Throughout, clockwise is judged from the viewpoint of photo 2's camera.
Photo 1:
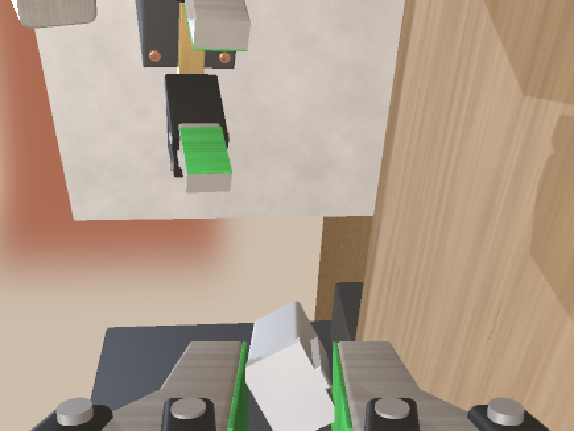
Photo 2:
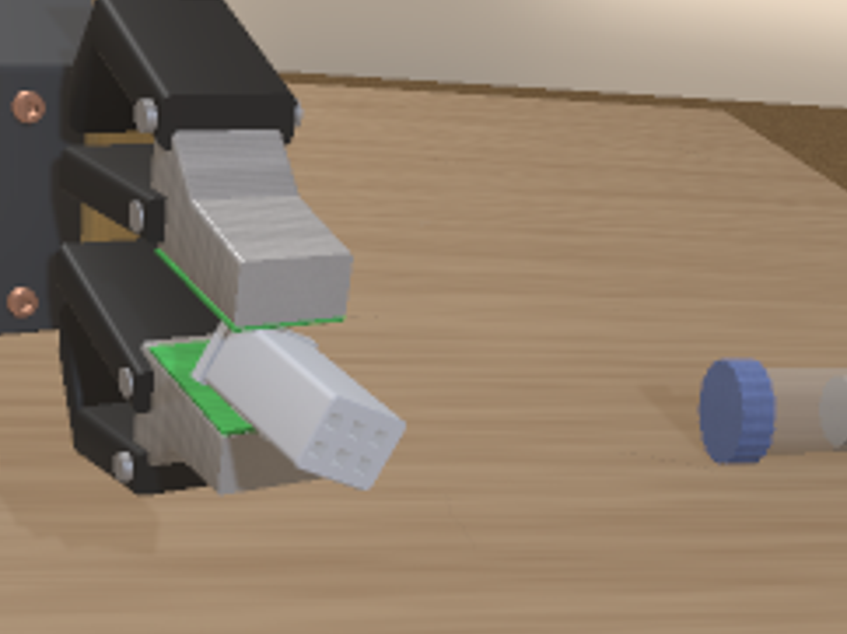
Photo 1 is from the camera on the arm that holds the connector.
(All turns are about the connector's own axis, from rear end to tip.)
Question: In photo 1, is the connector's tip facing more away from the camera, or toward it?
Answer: away

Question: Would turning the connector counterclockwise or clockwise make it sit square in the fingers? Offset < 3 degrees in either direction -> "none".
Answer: counterclockwise
